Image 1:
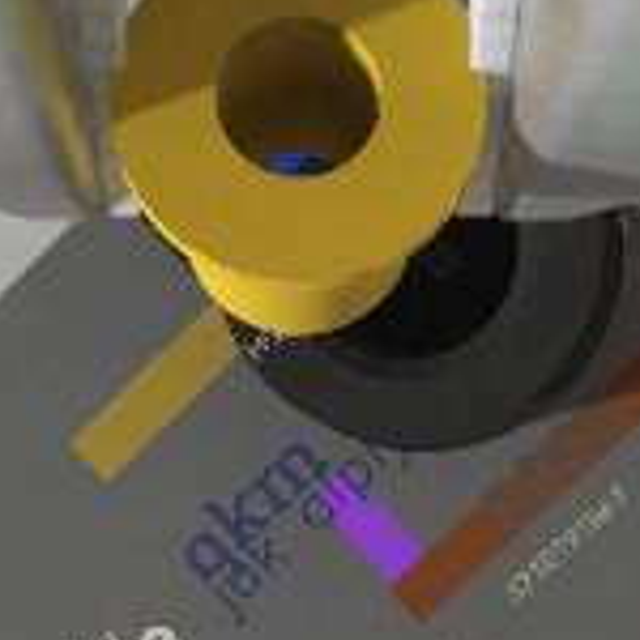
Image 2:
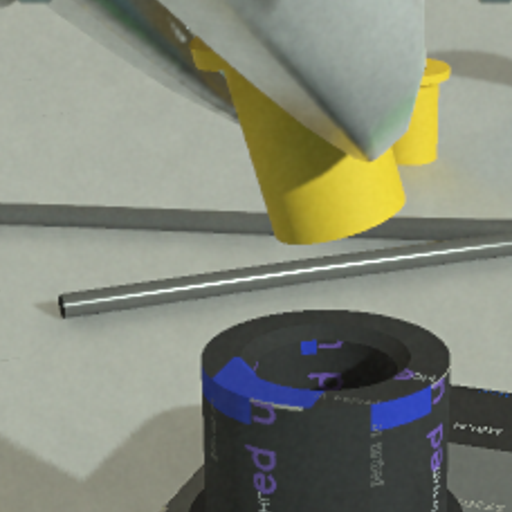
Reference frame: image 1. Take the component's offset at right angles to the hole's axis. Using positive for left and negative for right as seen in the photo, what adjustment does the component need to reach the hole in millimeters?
-5 mm
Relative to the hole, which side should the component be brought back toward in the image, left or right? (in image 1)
Right
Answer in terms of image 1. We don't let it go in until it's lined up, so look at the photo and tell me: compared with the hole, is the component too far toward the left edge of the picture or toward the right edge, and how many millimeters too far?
Toward the left edge, 5 mm
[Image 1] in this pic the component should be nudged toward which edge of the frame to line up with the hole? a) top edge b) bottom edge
b
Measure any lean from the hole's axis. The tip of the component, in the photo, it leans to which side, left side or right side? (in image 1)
left
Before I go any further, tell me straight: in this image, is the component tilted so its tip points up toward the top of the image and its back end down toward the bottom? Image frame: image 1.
No
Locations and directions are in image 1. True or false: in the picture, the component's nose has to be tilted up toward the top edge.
True
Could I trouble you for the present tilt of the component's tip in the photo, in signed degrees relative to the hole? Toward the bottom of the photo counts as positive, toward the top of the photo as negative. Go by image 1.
+14°
